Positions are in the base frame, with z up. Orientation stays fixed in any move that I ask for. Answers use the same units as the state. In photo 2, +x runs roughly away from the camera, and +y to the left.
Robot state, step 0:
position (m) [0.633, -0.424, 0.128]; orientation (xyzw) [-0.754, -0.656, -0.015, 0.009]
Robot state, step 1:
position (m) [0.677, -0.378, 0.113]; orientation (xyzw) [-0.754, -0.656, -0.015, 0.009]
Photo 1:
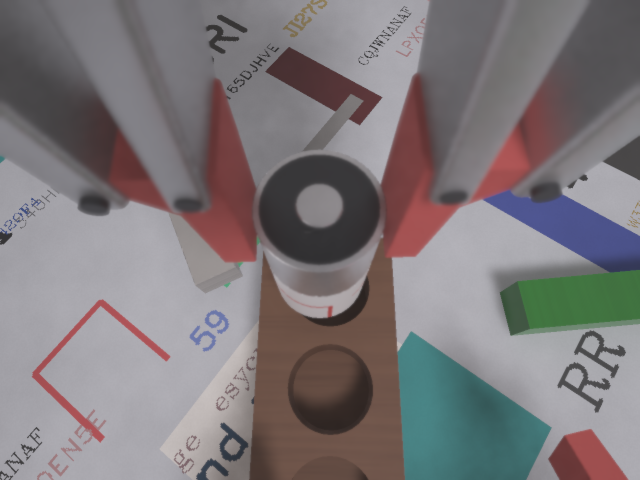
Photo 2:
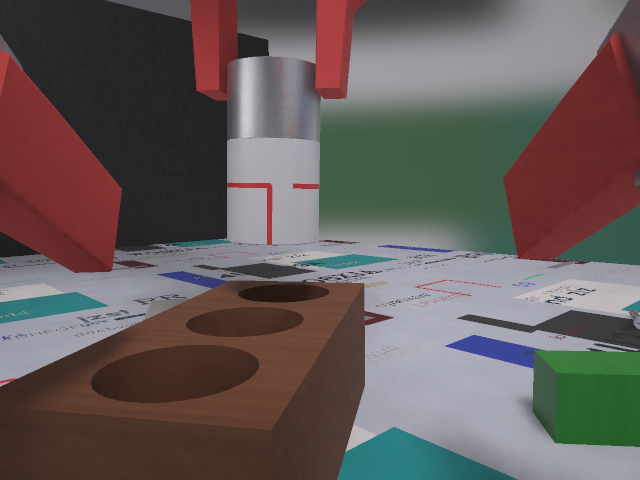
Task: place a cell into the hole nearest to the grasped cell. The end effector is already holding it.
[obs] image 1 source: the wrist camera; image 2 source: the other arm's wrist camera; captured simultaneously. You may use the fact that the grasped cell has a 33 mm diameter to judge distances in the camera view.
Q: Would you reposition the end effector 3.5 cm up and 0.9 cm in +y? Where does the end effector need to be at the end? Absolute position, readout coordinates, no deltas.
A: [0.677, -0.369, 0.148]
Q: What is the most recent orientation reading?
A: [-0.754, -0.656, -0.015, 0.009]
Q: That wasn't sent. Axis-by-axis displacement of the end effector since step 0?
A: [0.044, 0.046, -0.015]
